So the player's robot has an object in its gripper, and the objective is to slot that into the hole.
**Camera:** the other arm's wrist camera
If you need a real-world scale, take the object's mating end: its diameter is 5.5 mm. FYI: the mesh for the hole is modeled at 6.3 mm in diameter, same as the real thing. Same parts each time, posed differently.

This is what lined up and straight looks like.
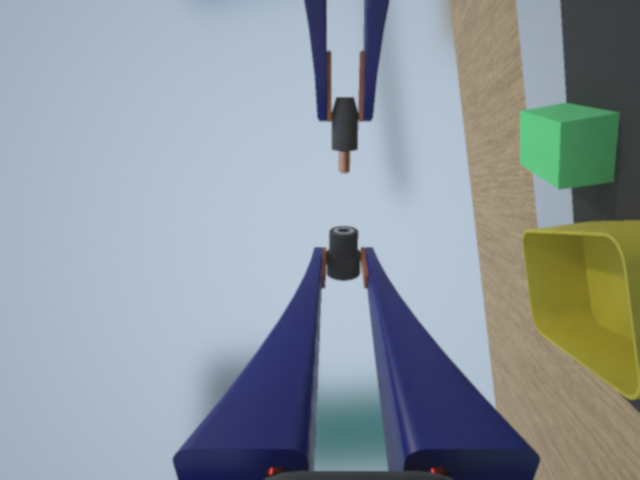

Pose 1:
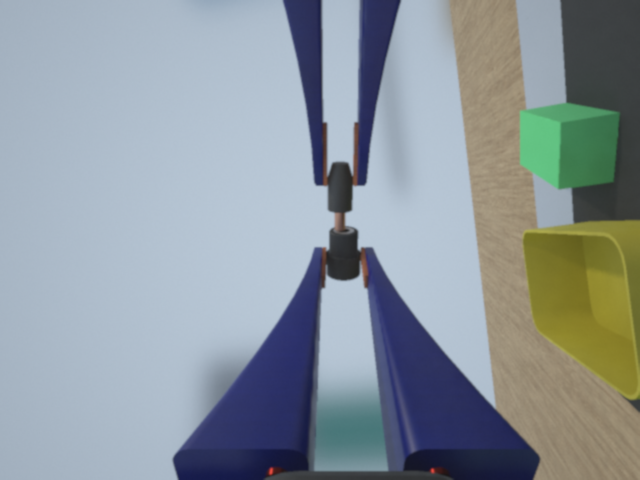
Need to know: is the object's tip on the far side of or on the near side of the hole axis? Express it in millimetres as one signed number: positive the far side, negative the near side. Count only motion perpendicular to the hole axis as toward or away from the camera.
-0.3
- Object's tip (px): [339, 230]
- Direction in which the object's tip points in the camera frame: [0.00, 0.93, 0.37]

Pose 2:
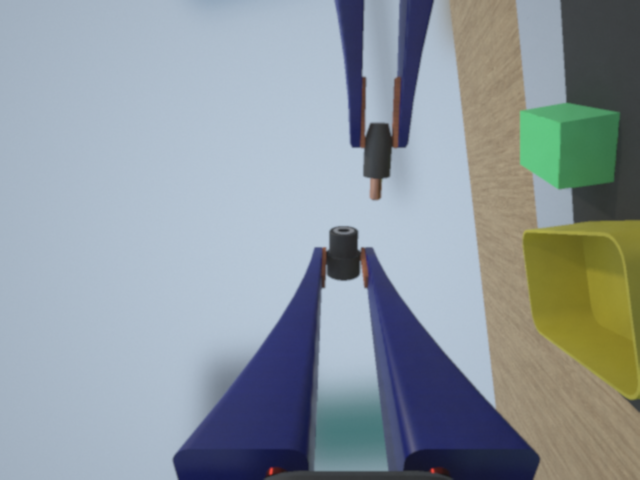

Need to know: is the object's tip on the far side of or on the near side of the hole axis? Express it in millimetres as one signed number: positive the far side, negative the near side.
-9.7
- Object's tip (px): [375, 199]
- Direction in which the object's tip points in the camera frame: [-0.01, 0.93, 0.37]

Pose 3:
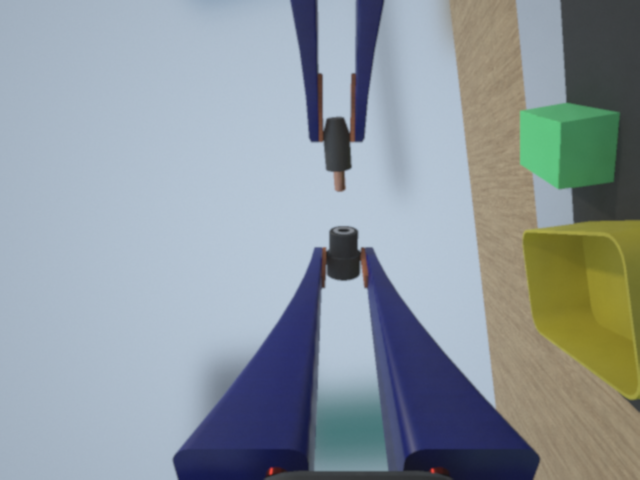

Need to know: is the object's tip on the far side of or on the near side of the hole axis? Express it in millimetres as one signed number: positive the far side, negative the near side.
-1.5
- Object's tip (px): [340, 190]
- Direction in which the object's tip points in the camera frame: [0.07, 0.90, 0.42]

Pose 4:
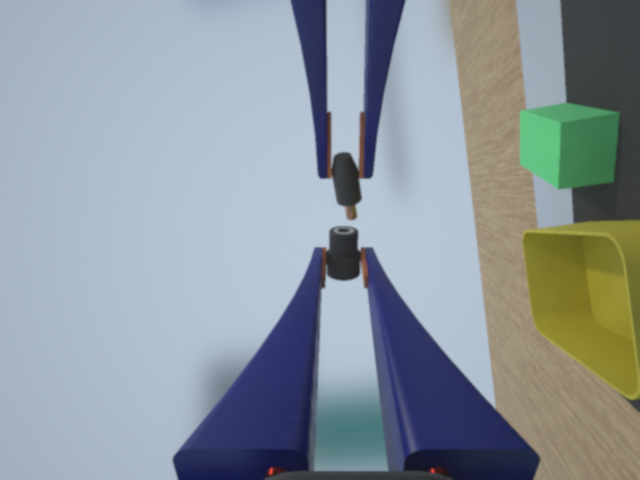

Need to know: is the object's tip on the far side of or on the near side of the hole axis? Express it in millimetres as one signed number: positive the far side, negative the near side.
-0.3
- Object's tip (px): [352, 218]
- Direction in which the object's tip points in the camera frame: [0.16, 0.79, 0.60]

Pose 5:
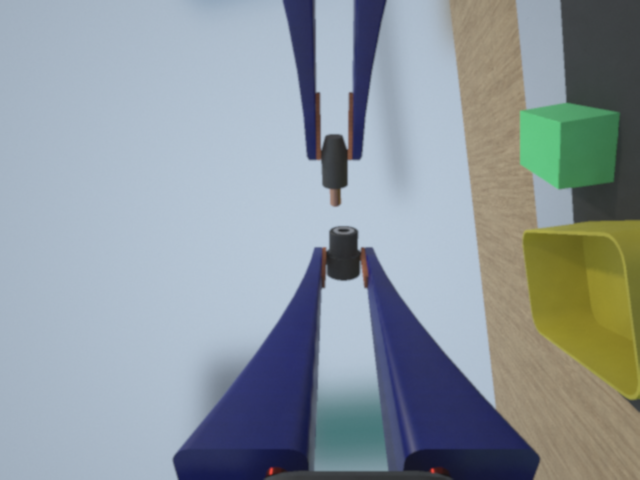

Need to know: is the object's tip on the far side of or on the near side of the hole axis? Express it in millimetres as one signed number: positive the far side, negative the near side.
-1.5
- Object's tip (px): [335, 205]
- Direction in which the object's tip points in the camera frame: [0.03, 0.86, 0.51]

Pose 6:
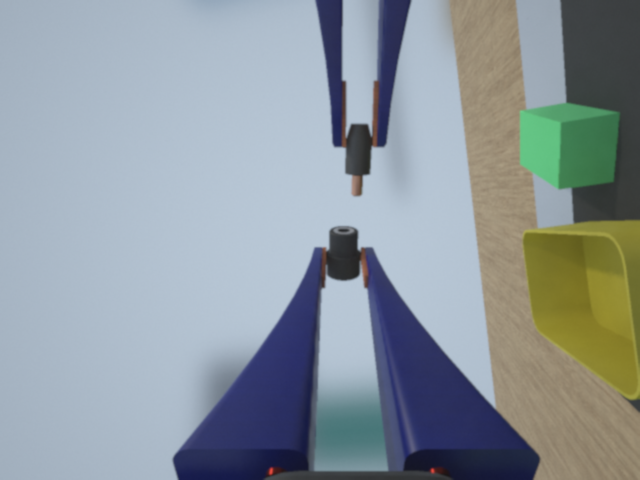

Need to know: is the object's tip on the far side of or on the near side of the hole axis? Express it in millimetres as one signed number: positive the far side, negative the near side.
+0.9
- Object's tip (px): [356, 195]
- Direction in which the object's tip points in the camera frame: [-0.02, 0.94, 0.34]

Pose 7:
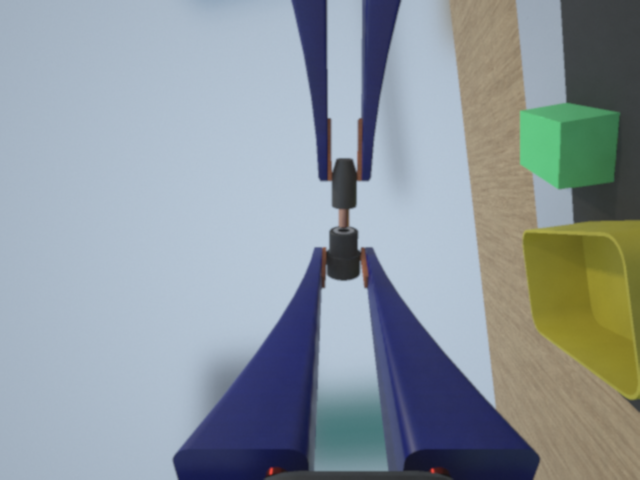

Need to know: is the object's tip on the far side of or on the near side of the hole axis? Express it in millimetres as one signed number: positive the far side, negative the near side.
0.0
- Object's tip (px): [344, 226]
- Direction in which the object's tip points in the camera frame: [0.00, 0.93, 0.36]
